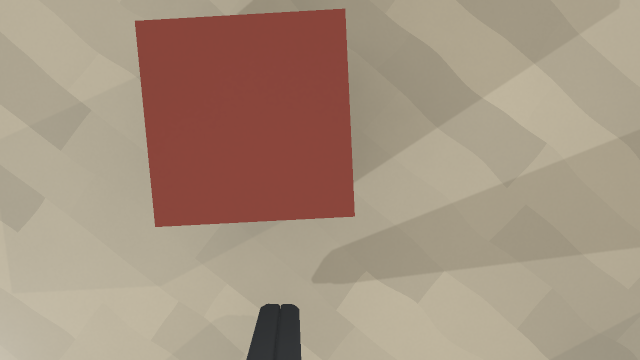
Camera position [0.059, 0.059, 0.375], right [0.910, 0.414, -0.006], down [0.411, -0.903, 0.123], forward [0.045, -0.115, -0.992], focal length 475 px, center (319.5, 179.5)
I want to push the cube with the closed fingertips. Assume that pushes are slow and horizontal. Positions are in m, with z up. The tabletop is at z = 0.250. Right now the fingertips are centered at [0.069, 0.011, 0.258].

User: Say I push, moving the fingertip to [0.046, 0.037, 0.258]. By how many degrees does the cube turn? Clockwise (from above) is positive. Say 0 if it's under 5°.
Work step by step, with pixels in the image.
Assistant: The push goes from [280, 310] to [235, 181].
In the image, it goes mostly up.
The center of mass is at [260, 121]. Projected to the push's height, it's at [266, 121].
The push's line passes left of the center of mass.
Pushing up, left of the center of mass, turns it clockwise.
Answer: 9

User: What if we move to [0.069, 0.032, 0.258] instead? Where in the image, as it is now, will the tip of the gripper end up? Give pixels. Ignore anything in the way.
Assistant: [314, 237]
